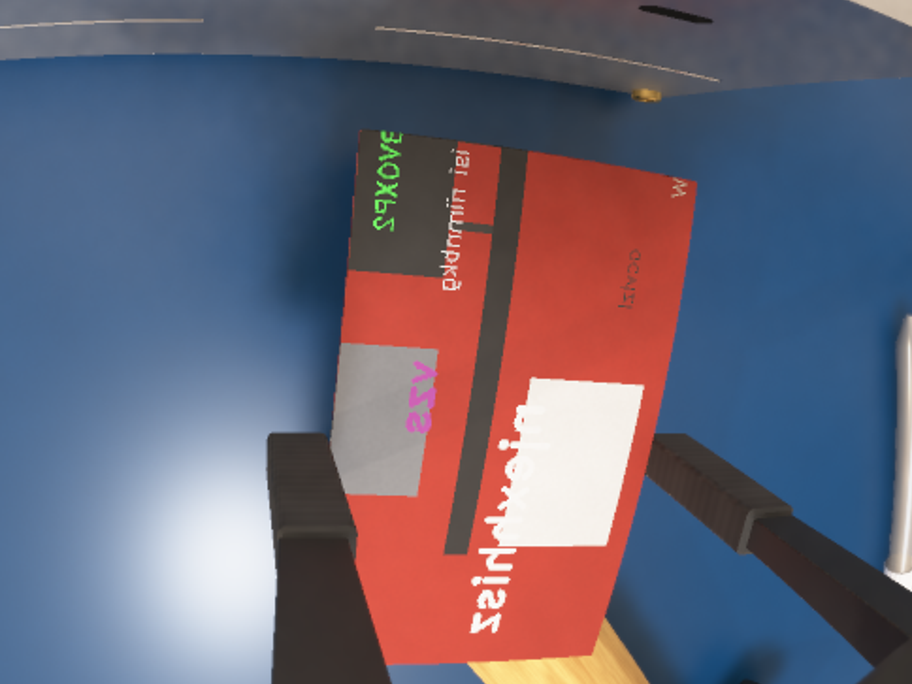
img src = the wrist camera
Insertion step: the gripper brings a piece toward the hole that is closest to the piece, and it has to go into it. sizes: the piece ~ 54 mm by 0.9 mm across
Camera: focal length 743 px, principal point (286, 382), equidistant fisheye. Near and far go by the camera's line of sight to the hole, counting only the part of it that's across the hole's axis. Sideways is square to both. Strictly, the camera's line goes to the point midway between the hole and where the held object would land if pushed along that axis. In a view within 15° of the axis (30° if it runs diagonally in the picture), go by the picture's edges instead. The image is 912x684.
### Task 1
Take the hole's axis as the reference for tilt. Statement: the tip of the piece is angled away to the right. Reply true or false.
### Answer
true
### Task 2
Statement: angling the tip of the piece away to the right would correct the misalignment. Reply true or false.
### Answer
false
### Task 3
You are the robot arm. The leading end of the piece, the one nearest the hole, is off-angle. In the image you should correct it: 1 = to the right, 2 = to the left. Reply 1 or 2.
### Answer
2
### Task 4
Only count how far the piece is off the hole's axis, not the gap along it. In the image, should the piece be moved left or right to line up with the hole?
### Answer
Right
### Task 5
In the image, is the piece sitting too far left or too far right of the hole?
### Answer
Left
